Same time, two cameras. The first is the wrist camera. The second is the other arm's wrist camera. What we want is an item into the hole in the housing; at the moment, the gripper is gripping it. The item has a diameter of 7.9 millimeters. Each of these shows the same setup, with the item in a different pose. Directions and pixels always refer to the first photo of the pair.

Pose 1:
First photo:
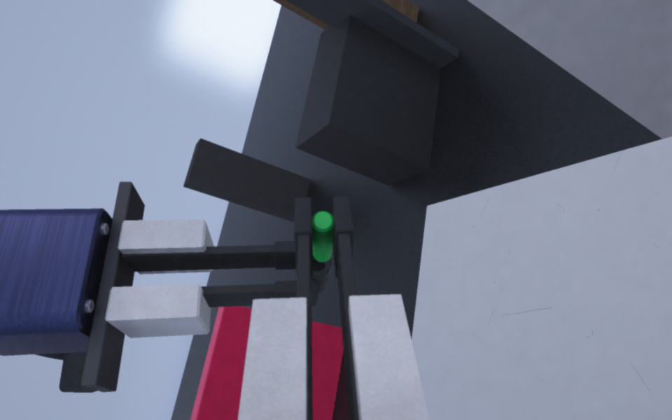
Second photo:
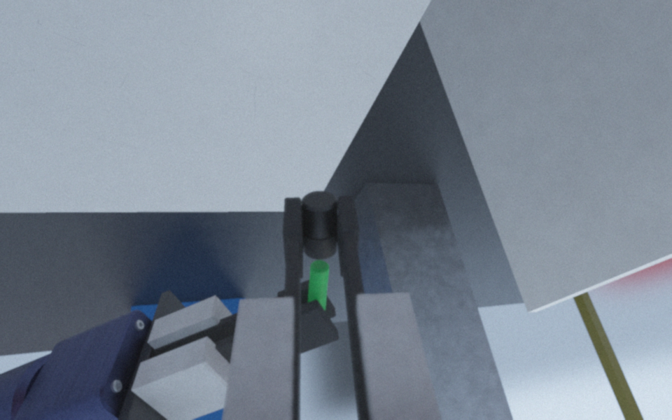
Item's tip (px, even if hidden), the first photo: [322, 254]
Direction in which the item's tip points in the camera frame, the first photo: [-0.03, 0.41, 0.91]

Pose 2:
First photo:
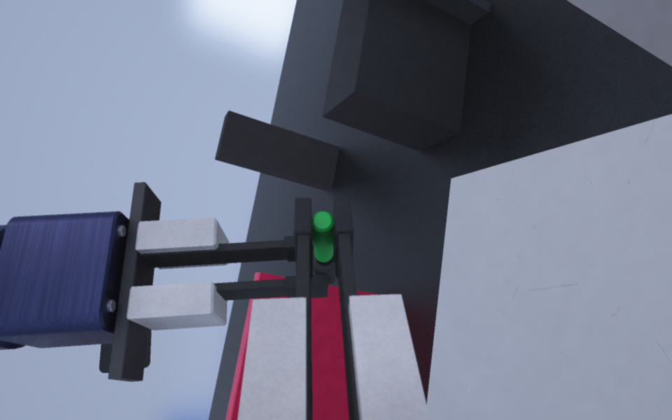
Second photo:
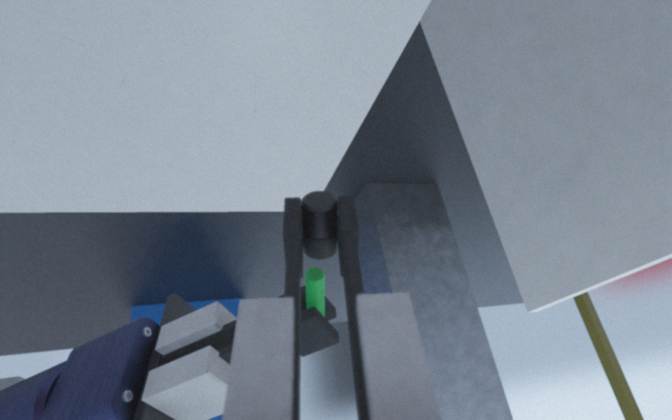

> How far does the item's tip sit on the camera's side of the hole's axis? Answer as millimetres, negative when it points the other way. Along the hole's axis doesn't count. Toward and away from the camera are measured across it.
2.5
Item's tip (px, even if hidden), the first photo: [323, 254]
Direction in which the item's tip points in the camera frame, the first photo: [-0.01, 0.41, 0.91]

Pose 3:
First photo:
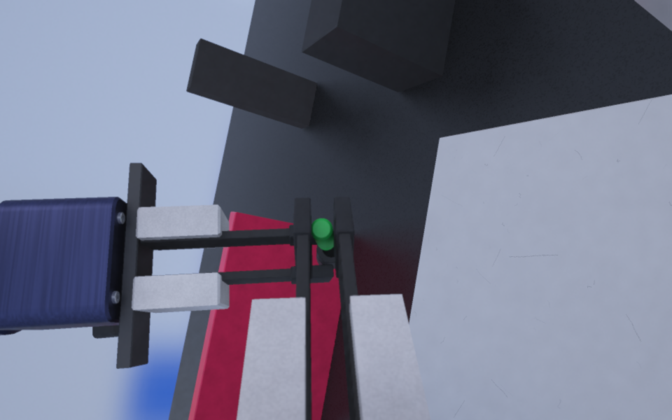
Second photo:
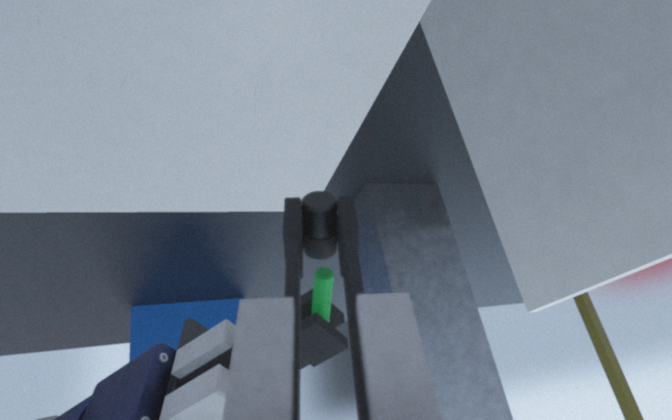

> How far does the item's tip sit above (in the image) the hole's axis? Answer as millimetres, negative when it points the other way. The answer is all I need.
1.3
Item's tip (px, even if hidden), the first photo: [326, 241]
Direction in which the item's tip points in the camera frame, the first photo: [0.02, 0.19, 0.98]
